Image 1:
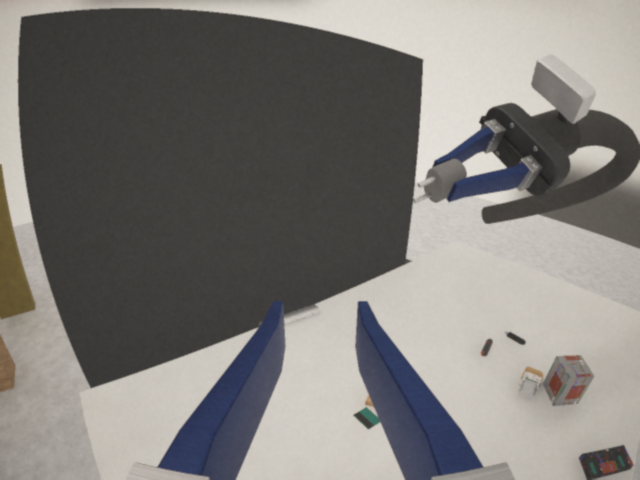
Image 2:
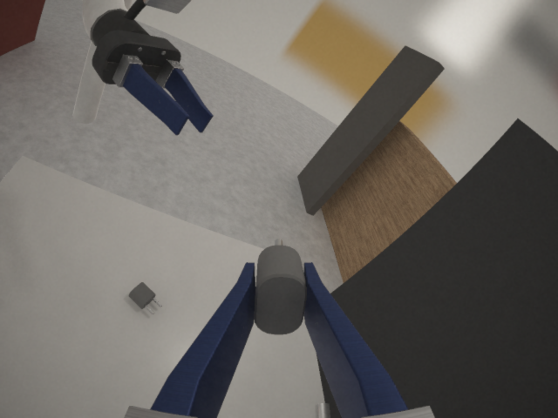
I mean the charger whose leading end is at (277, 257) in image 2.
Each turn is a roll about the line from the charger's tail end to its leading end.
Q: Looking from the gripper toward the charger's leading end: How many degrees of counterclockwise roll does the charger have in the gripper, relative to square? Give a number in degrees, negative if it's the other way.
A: -5
